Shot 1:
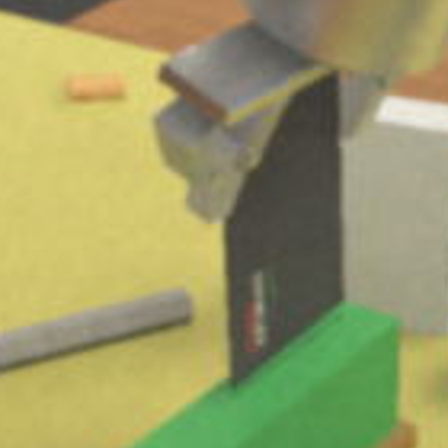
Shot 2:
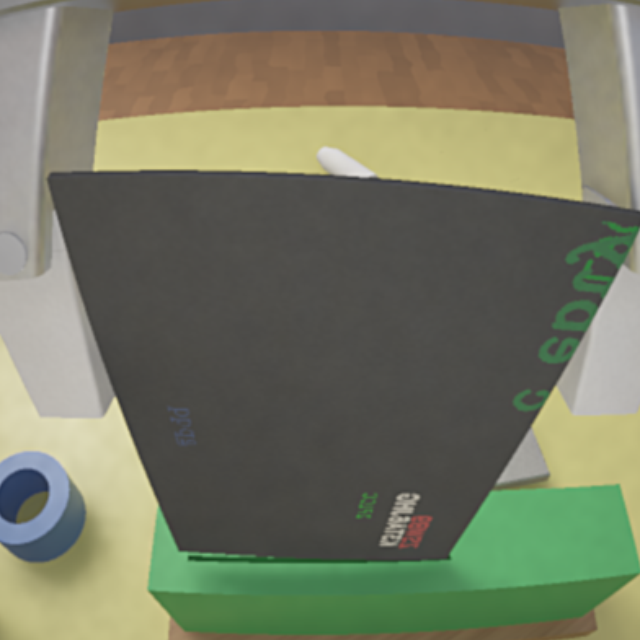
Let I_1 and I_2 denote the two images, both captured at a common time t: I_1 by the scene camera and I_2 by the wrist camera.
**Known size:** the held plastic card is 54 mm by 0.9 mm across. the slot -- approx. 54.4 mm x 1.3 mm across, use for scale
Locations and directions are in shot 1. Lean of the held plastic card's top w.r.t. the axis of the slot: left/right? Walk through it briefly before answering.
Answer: Leading end at (289, 344)
50 mm back along its center line: (283, 187)
If it were straight, that would be at (289, 183)
The difference has a component of 5.4 px left
At about 3.73 px/mm, that's 5.4 / 3.73 = 1.4 mm
Its top leans asin(1.4 / 50) = 2° that way, so its leading end points right
Final answer: Left
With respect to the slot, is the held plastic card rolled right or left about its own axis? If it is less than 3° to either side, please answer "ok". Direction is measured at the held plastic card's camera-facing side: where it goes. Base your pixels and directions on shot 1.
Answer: ok
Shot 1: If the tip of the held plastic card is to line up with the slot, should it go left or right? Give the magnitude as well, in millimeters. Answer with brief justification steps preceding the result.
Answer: Leading end at (289, 344), slot at (287, 355)
Gap along the axis ≈ 2.7 mm
Pushed straight in, it lands at (289, 353)
Its miss has a component of 1.8 px right
Scale that way ≈ 3.6 px/mm
Offset = 1.8 / 3.6 = 0.5 mm
Final answer: Left, 0.5 mm
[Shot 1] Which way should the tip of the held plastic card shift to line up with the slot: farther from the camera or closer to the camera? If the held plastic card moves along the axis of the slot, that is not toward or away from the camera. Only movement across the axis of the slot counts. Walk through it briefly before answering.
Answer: Shot 1: leading end at (289, 344), slot at (287, 355)
Shot 2: leading end at (313, 557), slot at (319, 560)
Let g be the gap along the axis, d the offset away from shot 1's camera, and s the offset to the right in shot 1
s ≈ 0.5 mm
In shot 1 it looks 2.9 mm out along the axis: 0.86 g + 0.51 d = 2.9
In shot 2 it looks -1.2 mm across the axis (right is positive): -0.83 d - 0.56 s = -1.2
Solving: g = 2.7 mm, d = 1.1 mm
Final answer: Closer
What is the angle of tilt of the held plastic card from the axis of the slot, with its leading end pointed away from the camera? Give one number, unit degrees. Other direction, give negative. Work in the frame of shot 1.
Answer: 3
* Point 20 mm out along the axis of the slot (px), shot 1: (287, 292)
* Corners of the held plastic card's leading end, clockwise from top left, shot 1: (233, 388), (339, 303), (342, 303), (236, 389)
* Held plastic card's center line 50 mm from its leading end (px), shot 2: (329, 420)
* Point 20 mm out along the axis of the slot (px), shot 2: (318, 522)
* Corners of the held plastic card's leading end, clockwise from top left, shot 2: (186, 548), (438, 555), (439, 559), (185, 552)
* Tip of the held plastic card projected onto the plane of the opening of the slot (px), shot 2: (313, 561)
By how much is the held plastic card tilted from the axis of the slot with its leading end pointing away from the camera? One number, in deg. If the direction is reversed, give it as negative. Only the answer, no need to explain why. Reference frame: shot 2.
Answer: 0
